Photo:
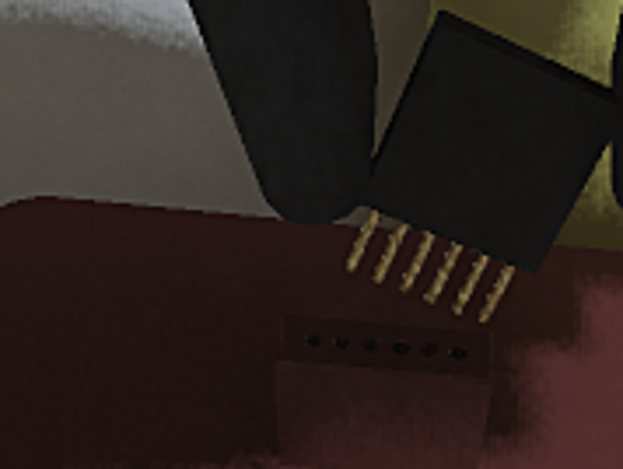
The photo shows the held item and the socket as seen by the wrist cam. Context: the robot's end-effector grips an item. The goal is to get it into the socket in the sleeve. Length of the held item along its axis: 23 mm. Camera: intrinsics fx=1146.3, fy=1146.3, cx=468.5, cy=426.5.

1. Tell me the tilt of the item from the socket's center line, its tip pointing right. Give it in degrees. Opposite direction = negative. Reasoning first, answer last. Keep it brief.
Tip at (417, 294)
20 mm back along its center line: (519, 90)
If it were straight, that would be at (435, 103)
The difference has a component of 85.5 px right
At about 12.98 px/mm, that's 85.5 / 12.98 = 6.6 mm
Its rear end leans asin(6.6 / 20) = 19° that way, so its tip points left
So: -19
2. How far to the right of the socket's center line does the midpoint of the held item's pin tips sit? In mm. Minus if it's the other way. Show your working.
Tip at (417, 294), socket at (386, 346)
Gap along the axis ≈ 3.4 mm
Pushed straight in, it lands at (414, 321)
Its miss has a component of 26.0 px right
Scale that way ≈ 11.21 px/mm
Offset = 26.0 / 11.21 = 2.3 mm
So: 2.3
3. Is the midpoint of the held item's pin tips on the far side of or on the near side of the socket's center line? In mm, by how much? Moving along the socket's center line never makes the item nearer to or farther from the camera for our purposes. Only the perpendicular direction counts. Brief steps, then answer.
Tip at (417, 294), socket at (386, 346)
Gap along the axis ≈ 3.4 mm
Pushed straight in, it lands at (414, 321)
Its miss has a component of 26.8 px to the far side
Scale that way ≈ 8.13 px/mm
Offset = 26.8 / 8.13 = 3.3 mm
So: far side, 3.3 mm
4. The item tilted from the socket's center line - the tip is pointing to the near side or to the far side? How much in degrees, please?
near side, 17°
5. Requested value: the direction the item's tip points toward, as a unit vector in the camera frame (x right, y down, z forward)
[-0.43, 0.75, 0.50]
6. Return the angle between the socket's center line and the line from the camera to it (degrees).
43°
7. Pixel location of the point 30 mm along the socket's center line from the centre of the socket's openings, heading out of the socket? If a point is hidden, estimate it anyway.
(407, 47)
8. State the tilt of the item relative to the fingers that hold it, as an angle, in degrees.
47°
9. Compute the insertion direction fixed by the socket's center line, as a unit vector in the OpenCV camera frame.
[-0.10, 0.63, 0.77]
